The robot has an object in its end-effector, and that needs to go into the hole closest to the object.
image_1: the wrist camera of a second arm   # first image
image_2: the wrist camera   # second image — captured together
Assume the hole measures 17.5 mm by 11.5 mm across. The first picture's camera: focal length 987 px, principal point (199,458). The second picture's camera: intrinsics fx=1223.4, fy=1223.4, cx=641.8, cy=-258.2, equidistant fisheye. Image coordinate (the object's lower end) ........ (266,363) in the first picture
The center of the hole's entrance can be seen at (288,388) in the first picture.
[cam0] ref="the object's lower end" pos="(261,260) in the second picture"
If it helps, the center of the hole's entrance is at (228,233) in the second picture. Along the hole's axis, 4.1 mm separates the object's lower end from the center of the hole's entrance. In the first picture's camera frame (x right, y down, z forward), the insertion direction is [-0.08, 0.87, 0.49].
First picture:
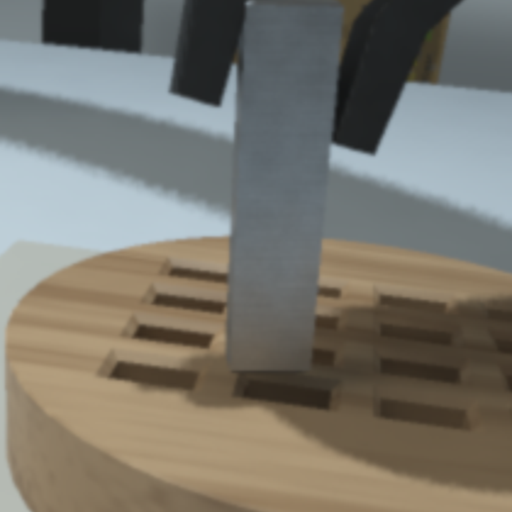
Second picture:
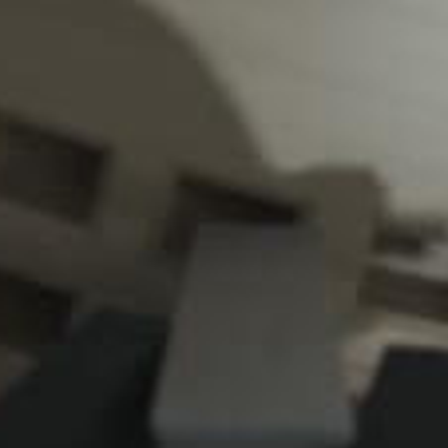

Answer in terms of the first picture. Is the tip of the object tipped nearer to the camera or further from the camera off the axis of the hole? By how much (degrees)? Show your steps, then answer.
If it were straight, the object would be seen about 67° from end-on
It's seen about 65° from end-on
Its rear end leans 67 - 65 = 2° nearer to the camera, so its tip points further from the camera
Final answer: 2 degrees further
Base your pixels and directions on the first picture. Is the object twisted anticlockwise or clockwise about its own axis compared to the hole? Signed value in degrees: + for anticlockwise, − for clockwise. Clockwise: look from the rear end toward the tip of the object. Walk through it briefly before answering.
Across its tip, its midline runs from (230,363) to (302,363)
Matched to the hole, that would run from (230,360) to (302,366)
So it's rolled about 13° anticlockwise
Final answer: +13
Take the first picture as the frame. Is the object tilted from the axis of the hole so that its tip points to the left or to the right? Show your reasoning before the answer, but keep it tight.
Tip at (266,363)
50 mm back along its center line: (284,101)
If it were straight, that would be at (300,102)
The difference has a component of 15.9 px to the left
At about 5.73 px/mm, that's 15.9 / 5.73 = 2.8 mm
Its rear end leans asin(2.8 / 50) = 3° that way, so its tip points to the right
Final answer: right
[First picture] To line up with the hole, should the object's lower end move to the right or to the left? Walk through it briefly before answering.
Tip at (266,363), hole at (288,388)
Gap along the axis ≈ 4.1 mm
Pushed straight in, it lands at (264,382)
Its miss has a component of 24.9 px to the left
Scale that way ≈ 4.98 px/mm
Offset = 24.9 / 4.98 = 5.0 mm
Final answer: right
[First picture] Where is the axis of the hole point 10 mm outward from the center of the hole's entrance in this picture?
(295,341)
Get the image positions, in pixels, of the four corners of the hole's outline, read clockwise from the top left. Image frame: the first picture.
(248,370), (333,382), (330,406), (242,393)
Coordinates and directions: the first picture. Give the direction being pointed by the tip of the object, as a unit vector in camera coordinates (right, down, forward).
[-0.03, 0.86, 0.50]
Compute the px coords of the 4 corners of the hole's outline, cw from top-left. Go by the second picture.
(174,175), (301,211), (282,289), (156,254)
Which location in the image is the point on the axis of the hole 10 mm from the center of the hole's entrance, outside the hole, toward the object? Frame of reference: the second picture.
(220,254)
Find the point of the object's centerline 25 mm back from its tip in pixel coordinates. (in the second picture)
(258,321)
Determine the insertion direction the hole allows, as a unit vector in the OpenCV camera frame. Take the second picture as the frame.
[-0.23, 0.13, 0.96]
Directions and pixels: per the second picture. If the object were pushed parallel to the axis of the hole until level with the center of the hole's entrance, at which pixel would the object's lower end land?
(263,251)
